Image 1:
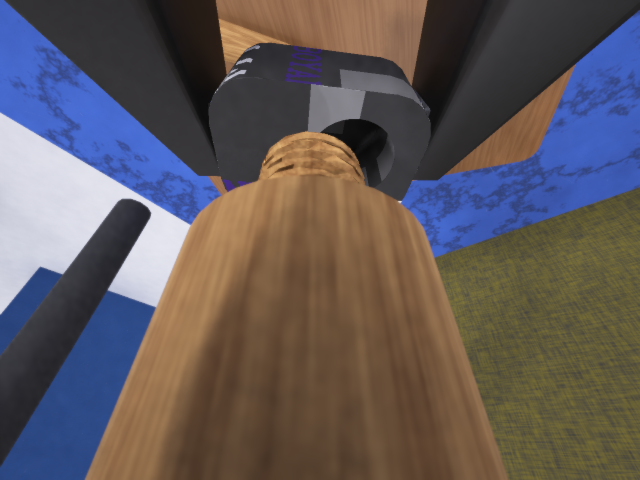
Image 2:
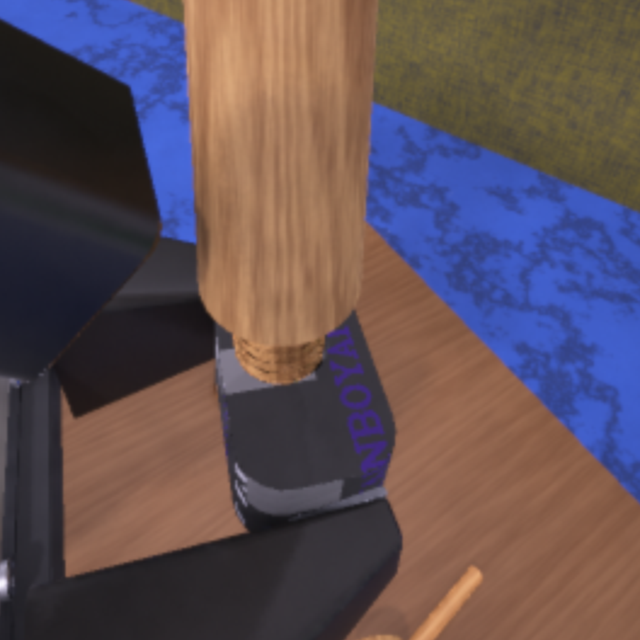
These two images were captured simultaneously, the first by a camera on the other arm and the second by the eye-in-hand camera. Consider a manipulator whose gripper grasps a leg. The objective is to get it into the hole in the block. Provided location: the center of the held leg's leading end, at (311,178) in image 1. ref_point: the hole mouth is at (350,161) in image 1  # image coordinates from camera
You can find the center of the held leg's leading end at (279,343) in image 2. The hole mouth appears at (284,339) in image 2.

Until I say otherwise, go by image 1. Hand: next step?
Swing the leg's back end 2 degrees farther from the camera, pivoting on its tip. Shift the leg 7 mm right and 4 mm farther from the camera. Then slide it straight in.
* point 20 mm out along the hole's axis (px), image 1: (359,239)
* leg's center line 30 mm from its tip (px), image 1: (305,395)
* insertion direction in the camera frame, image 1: [0.01, -0.76, 0.65]
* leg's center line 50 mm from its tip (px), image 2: (280,109)
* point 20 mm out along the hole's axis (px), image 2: (290,270)
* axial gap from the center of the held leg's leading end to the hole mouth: 11 mm
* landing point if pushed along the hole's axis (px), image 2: (276,378)
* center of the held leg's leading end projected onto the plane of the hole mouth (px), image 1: (313,142)
